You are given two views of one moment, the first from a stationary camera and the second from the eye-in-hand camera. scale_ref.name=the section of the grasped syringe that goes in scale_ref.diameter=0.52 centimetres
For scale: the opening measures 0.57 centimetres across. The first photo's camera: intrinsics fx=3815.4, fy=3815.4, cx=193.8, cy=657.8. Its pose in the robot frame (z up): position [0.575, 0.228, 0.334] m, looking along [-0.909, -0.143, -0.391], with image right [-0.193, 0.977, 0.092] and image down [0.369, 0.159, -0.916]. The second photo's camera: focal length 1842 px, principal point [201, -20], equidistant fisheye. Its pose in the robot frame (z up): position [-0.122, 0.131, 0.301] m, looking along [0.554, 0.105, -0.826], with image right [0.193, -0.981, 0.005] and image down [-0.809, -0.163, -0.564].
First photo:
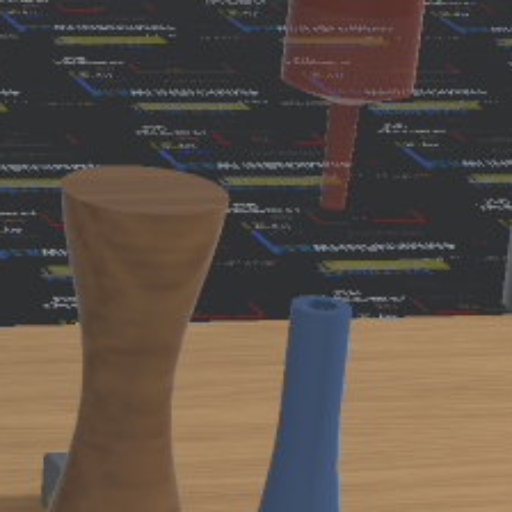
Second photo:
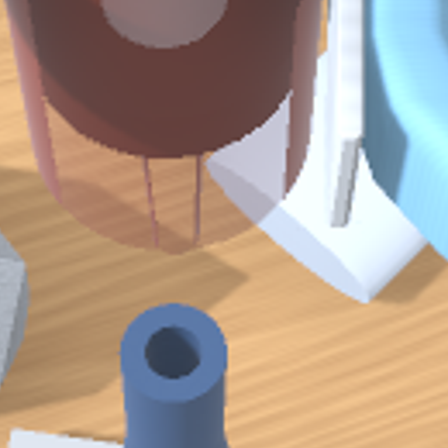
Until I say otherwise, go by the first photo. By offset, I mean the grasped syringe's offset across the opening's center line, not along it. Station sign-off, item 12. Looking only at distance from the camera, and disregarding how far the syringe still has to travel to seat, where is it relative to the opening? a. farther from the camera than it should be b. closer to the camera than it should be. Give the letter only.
b
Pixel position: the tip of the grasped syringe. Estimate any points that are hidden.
[331, 205]
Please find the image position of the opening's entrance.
[321, 305]
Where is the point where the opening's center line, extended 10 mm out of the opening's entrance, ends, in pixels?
[327, 249]
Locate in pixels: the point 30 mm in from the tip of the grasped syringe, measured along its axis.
[353, 32]
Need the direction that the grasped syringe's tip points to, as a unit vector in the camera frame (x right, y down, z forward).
[-0.11, 0.93, 0.36]
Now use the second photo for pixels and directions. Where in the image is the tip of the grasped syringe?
[176, 234]
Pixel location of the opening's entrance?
[173, 352]
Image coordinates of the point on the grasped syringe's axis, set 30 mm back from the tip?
[168, 68]
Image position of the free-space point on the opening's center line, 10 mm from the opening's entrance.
[172, 311]
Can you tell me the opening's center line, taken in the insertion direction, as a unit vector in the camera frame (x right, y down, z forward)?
[-0.01, 0.56, 0.83]
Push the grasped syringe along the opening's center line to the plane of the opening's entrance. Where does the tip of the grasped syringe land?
[177, 318]
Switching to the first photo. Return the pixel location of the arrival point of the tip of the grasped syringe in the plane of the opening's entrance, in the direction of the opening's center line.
[320, 311]
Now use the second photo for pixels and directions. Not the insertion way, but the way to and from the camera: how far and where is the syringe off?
3.6 mm too far from the camera
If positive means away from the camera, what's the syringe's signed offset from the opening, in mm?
+3.6 mm
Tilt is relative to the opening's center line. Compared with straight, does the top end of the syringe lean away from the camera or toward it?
toward
